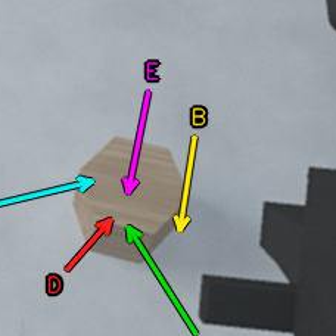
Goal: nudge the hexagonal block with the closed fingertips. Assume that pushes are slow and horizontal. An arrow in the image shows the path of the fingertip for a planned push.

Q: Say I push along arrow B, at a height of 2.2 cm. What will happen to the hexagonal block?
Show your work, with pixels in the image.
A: The push goes from (194, 137) to (180, 229).
In the image, it goes mostly down.
The center of mass is at (128, 200). Projected to the push's height, it's at (130, 194).
The push's line passes right of the center of mass.
Pushing down, right of the center of mass, turns it clockwise.
Answer: It slides, and turns clockwise by about 25° (seen from above).
